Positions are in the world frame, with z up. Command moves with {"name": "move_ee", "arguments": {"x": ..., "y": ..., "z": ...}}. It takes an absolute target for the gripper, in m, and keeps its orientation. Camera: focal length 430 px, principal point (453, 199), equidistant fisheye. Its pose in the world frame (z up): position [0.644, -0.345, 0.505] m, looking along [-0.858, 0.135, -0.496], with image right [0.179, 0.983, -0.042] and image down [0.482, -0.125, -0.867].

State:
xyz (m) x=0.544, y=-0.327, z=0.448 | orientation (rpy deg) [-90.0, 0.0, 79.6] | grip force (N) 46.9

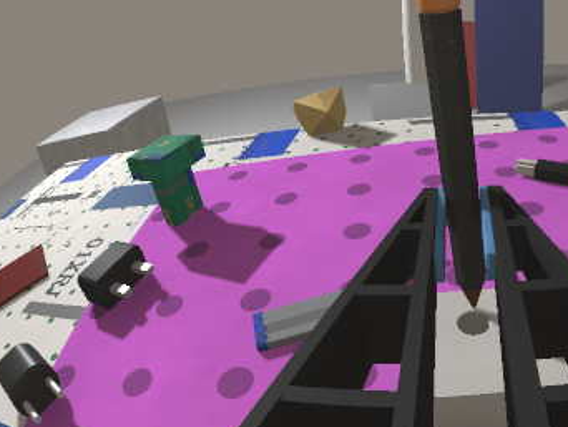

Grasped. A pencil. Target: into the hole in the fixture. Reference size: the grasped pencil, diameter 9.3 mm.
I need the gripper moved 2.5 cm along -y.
{"name": "move_ee", "arguments": {"x": 0.544, "y": -0.352, "z": 0.448}}
